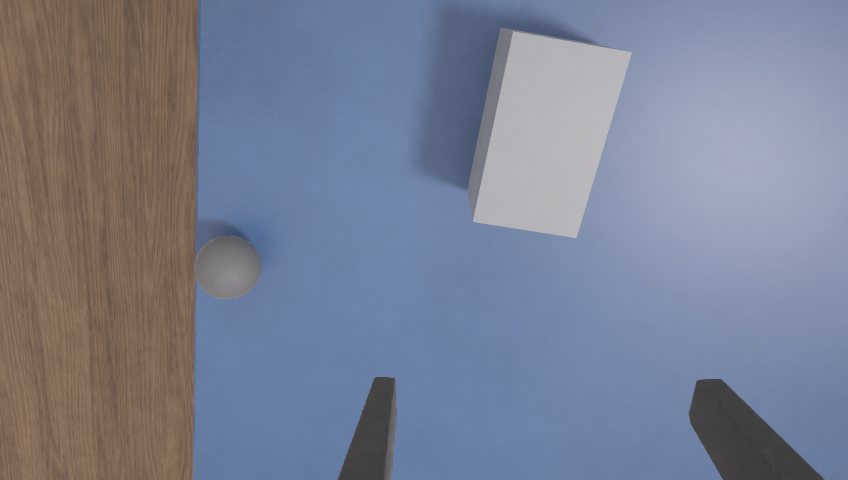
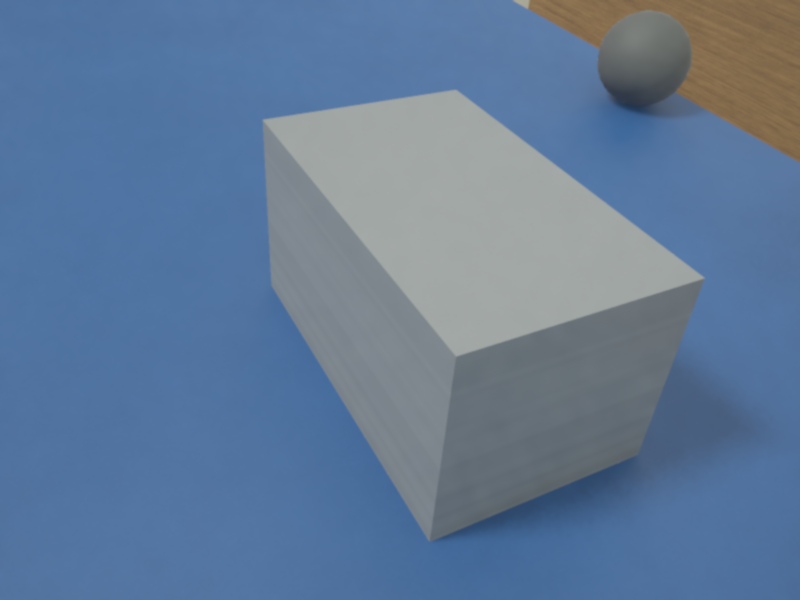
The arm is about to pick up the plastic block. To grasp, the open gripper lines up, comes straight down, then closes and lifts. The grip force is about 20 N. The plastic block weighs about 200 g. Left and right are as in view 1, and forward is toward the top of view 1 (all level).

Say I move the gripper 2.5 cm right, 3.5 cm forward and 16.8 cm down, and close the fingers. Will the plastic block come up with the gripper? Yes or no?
Yes

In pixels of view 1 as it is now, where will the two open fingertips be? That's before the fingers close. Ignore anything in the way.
(466, 120) and (609, 119)

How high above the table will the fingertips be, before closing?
2.1 cm
